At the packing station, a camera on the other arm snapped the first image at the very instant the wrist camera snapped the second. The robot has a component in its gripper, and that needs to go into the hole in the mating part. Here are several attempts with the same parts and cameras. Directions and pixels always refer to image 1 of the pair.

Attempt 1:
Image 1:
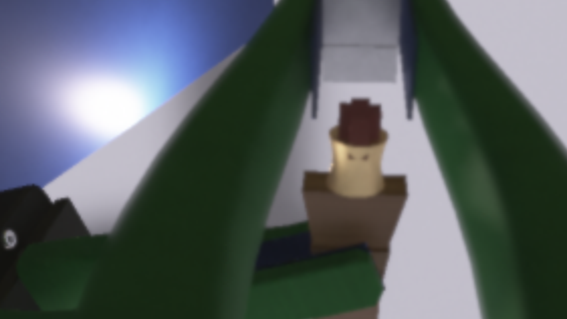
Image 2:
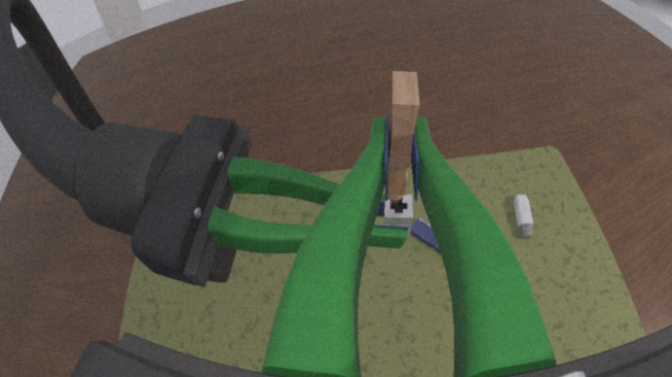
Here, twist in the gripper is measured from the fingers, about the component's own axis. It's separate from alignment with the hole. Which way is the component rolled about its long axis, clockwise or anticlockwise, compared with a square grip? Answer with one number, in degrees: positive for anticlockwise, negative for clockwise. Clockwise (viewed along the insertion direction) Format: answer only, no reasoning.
0

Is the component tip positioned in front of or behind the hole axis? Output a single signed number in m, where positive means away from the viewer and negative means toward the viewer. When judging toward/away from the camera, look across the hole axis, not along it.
-0.0024

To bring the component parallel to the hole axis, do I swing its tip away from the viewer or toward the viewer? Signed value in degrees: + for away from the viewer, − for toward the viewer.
+1
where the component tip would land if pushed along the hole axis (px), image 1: (361, 72)
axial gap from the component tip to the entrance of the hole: 0.0070 m

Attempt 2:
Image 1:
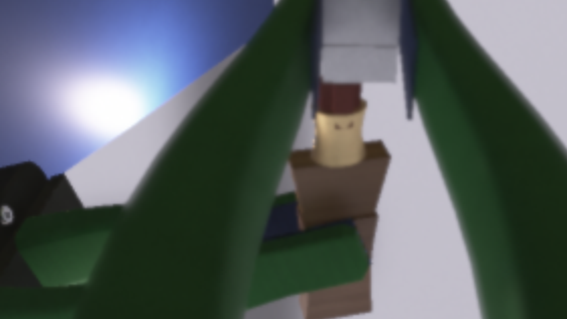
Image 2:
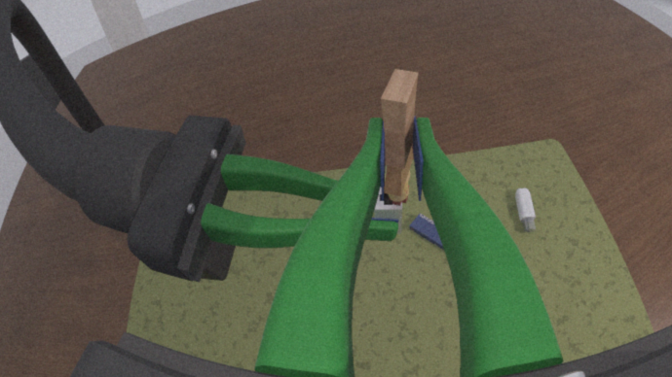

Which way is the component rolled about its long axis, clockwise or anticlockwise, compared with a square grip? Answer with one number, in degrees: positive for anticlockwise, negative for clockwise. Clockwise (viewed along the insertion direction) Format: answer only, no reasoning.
-15

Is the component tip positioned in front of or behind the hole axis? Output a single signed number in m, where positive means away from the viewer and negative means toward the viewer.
+0.0046

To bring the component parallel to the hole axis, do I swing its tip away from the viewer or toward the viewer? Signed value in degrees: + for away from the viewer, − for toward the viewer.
0
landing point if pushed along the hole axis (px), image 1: (340, 55)
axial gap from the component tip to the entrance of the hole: 0.0046 m

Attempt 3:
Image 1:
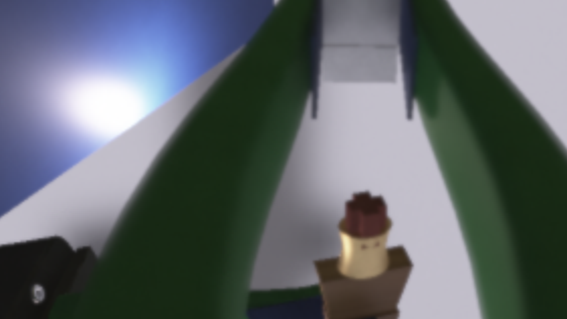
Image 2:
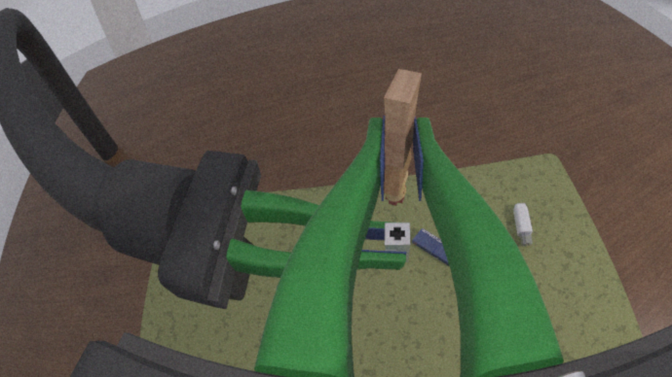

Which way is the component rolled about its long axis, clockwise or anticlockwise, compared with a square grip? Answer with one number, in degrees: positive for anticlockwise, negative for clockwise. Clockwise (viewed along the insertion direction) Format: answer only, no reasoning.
-16

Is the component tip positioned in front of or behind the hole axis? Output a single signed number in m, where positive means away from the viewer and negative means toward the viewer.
-0.0012

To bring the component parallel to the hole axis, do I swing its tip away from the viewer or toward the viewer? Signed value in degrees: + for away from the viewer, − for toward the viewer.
+2
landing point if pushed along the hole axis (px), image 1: (372, 70)
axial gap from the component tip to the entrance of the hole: 0.0291 m

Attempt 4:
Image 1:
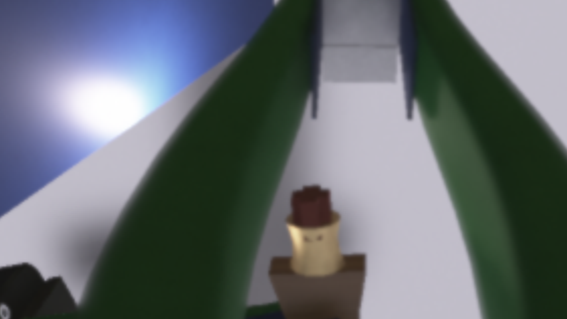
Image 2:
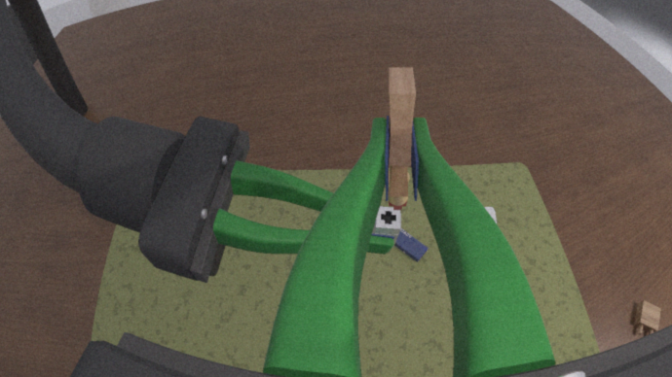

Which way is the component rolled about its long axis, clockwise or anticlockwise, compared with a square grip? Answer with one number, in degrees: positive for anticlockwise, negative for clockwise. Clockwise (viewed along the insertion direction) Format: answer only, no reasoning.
0

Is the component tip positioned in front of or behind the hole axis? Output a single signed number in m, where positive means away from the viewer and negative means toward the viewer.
-0.0001

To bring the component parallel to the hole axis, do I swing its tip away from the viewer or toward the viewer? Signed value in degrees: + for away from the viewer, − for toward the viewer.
-9
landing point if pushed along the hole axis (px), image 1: (309, 66)
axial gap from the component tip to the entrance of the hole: 0.0278 m
